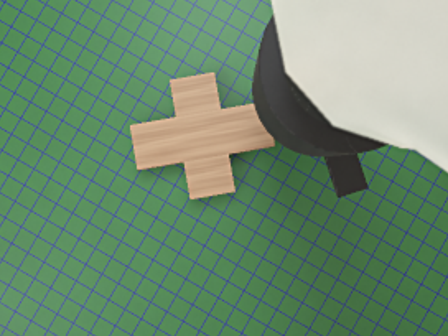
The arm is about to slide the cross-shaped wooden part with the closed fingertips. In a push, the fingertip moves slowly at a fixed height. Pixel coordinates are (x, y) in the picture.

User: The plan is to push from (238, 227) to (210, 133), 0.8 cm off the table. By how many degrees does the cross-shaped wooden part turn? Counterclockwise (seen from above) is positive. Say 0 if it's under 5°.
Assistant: 14
